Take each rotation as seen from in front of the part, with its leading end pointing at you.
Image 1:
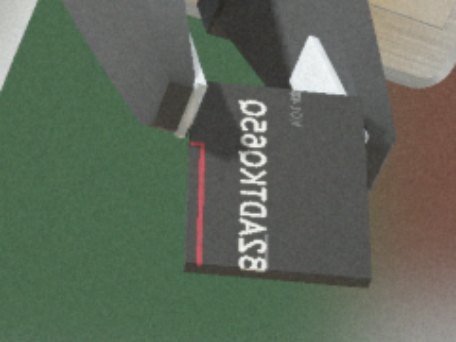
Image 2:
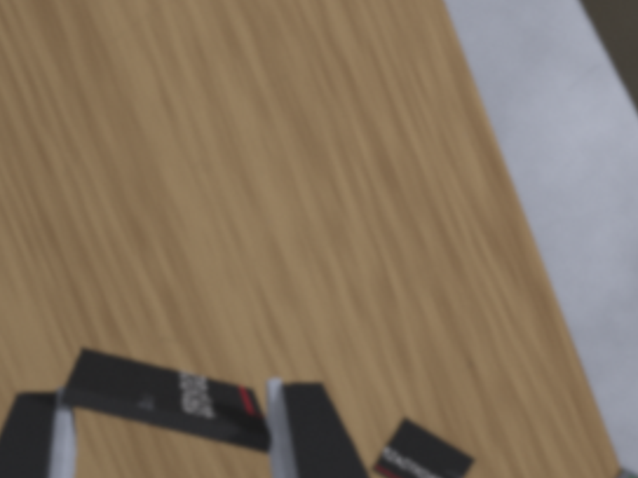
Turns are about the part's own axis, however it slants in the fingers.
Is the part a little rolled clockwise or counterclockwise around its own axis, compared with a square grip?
counterclockwise
